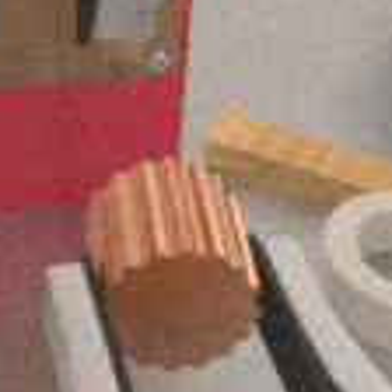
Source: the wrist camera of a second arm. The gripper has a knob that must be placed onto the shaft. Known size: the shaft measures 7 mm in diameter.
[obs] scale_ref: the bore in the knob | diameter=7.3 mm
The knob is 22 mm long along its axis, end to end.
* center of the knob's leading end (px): (162, 218)
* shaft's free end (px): (130, 71)
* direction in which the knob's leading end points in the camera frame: [-0.05, -0.51, 0.86]
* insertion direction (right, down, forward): [-0.16, -0.51, 0.84]
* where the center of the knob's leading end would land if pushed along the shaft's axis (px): (126, 115)
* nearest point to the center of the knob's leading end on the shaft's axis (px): (166, 171)
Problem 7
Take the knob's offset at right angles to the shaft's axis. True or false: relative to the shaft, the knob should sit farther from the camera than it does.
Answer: False
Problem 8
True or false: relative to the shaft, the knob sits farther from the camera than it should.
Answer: True
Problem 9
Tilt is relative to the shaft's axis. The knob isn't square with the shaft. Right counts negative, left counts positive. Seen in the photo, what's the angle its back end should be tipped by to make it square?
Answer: -6°
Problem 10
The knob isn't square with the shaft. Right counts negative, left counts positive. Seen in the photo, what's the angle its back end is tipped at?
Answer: 6°
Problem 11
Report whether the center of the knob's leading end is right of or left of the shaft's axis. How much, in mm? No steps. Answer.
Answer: left, 3.4 mm
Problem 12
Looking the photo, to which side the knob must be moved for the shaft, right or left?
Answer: Right
